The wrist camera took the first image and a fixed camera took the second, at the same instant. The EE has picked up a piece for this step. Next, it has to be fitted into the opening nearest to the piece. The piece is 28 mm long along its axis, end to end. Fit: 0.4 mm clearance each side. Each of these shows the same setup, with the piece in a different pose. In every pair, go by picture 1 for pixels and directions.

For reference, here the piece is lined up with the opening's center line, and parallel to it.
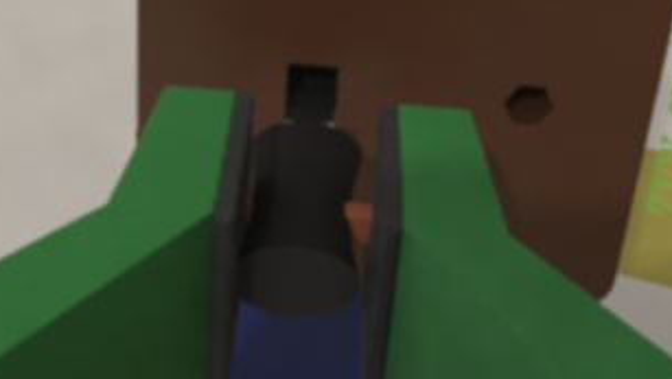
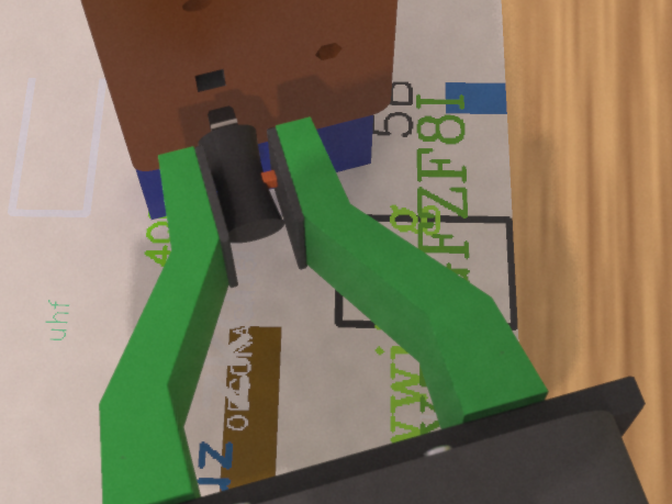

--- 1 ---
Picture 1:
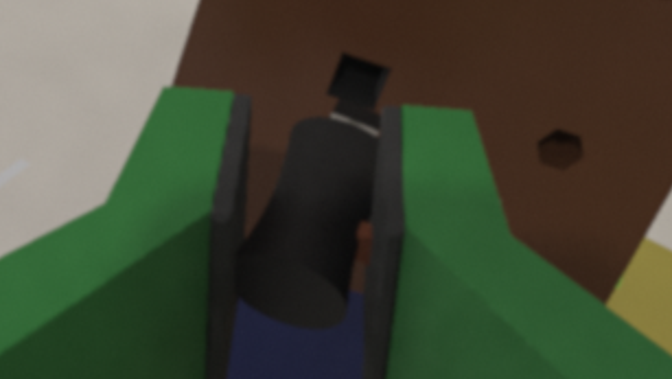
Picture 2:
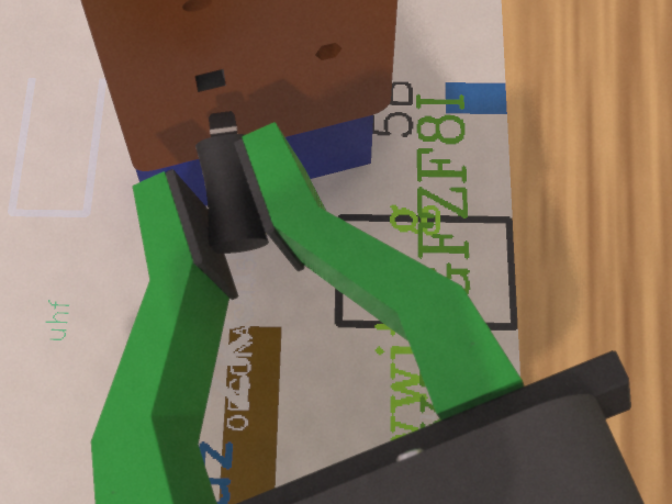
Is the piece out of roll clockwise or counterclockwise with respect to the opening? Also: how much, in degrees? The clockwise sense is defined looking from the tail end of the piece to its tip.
Counterclockwise, 1 degree

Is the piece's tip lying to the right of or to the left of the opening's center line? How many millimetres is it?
Right, 0.2 mm

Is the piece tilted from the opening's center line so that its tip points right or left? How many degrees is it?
Right, 10 degrees
